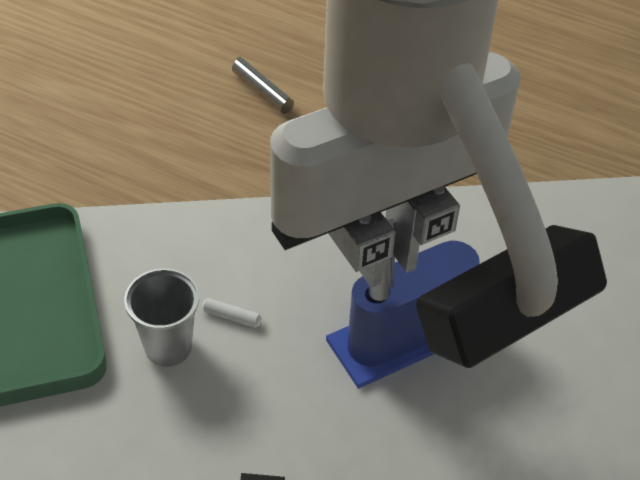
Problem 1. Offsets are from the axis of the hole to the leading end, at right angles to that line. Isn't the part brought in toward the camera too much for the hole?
Yes
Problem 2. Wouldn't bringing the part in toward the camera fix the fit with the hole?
No
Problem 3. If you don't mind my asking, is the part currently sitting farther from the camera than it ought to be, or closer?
closer
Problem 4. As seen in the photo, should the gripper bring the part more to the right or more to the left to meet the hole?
It should bring it more to the left.
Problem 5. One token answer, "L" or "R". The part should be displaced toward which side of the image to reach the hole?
L
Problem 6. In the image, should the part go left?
Yes
